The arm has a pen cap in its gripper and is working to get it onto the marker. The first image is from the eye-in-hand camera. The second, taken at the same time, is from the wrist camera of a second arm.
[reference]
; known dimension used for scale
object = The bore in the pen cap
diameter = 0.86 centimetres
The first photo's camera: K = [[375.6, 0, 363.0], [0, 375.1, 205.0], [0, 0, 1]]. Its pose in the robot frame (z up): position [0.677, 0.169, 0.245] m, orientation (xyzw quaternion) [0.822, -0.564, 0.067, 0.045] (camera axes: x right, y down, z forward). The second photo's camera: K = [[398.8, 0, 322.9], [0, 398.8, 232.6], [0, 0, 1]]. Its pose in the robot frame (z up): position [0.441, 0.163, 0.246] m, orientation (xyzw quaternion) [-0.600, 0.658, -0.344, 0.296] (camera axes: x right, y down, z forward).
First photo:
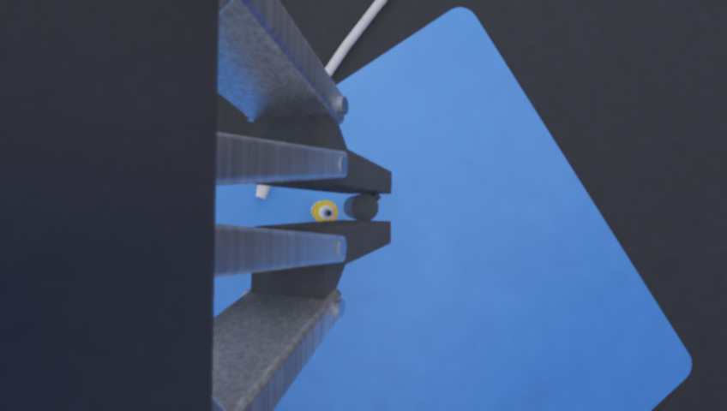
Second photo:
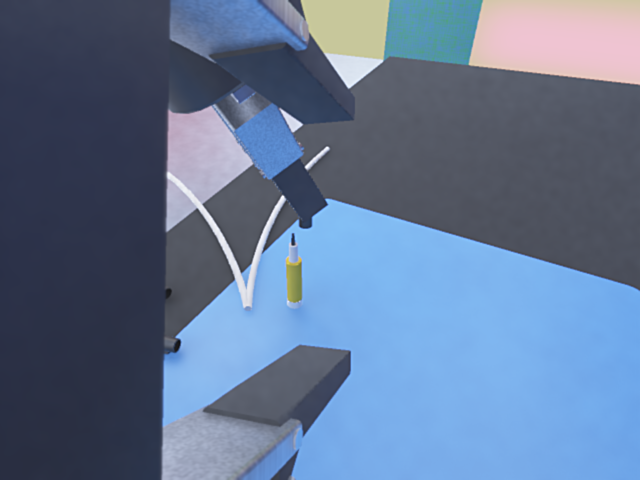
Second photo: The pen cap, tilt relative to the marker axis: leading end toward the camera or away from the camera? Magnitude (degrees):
0 degrees

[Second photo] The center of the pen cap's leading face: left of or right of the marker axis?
Right

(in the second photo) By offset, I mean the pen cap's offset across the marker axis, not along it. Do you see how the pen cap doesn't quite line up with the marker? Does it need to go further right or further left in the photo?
It needs to go further left.

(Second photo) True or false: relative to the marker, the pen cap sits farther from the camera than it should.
True

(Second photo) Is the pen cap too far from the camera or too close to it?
Too far from the camera, by 7 mm.

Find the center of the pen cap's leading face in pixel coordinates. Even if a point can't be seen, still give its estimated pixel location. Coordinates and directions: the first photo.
(354, 207)

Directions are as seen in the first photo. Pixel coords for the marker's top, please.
(329, 213)

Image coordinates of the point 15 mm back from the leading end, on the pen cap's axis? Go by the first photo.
(359, 207)

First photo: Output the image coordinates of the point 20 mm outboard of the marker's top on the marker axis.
(332, 214)

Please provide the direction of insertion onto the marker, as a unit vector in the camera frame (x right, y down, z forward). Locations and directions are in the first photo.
[-0.16, 0.00, 0.99]

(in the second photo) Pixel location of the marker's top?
(293, 233)

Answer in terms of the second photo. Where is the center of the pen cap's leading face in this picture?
(305, 225)

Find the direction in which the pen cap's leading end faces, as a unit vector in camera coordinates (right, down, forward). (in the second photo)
[-0.02, 0.81, 0.59]

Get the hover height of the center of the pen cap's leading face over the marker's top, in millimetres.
2

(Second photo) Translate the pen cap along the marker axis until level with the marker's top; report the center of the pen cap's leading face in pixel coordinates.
(305, 227)

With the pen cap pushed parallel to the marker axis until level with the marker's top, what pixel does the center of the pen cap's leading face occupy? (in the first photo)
(354, 207)

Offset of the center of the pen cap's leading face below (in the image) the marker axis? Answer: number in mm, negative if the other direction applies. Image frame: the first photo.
-3

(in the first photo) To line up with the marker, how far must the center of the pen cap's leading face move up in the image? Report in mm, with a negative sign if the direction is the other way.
-3

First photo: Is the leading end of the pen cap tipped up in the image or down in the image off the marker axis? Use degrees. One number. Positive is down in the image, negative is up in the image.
0
